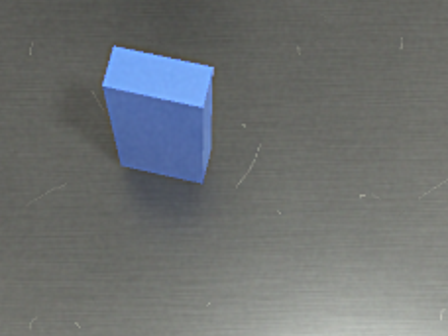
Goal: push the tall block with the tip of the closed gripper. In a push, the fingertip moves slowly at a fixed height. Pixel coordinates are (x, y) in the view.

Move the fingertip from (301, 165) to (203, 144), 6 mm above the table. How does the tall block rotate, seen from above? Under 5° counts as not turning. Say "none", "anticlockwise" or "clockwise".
anticlockwise
